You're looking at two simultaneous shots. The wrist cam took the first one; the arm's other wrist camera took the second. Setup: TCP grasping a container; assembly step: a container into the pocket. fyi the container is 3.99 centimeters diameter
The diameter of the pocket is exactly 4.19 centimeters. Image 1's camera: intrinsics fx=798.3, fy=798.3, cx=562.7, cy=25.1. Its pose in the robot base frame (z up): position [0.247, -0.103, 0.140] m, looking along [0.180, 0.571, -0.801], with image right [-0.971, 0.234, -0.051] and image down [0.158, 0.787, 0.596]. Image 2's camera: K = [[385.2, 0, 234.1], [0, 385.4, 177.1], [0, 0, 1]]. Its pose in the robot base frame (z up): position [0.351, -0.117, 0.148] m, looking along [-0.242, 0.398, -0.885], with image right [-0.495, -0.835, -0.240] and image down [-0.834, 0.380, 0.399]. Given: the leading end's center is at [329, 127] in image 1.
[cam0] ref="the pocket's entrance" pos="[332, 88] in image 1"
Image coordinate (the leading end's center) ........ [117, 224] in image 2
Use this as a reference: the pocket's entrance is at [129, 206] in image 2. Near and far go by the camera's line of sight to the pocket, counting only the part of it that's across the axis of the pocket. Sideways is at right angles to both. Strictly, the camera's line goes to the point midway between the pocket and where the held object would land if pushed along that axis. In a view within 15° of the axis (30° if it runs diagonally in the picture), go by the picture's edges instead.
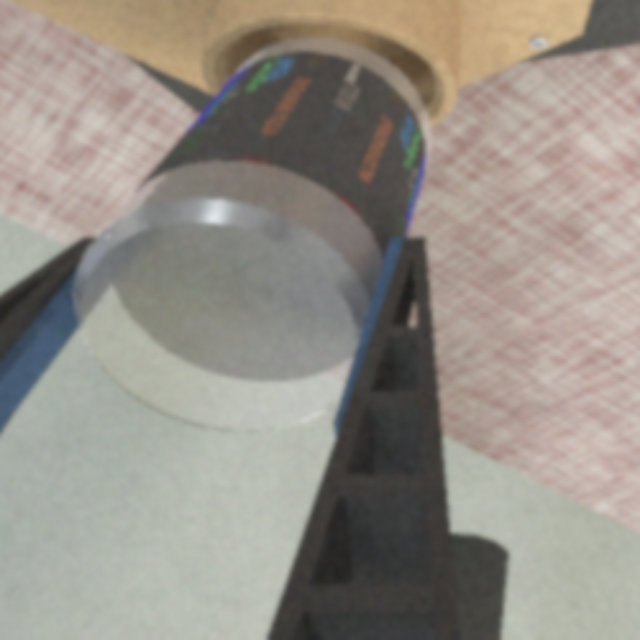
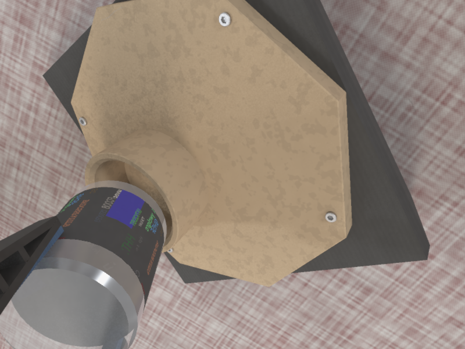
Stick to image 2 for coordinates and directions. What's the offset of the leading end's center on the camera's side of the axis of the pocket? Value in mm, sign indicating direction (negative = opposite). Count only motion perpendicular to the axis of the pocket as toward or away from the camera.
+1.8

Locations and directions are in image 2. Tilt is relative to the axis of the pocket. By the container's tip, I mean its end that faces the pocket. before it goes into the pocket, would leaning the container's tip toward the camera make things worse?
no

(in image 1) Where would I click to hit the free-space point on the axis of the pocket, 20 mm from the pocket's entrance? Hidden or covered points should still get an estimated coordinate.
[316, 179]

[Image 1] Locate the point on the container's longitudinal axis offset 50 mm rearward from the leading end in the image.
[230, 315]

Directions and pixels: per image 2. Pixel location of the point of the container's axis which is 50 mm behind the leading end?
[67, 314]

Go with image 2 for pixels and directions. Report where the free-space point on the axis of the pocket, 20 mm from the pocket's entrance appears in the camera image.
[93, 234]

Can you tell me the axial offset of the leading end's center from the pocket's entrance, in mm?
10.5 mm

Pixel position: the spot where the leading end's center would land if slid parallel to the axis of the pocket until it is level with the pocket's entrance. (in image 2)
[135, 209]

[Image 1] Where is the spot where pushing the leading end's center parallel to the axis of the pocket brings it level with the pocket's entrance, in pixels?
[337, 81]

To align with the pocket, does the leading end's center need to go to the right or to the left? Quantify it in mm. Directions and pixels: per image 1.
Left, 0.7 mm
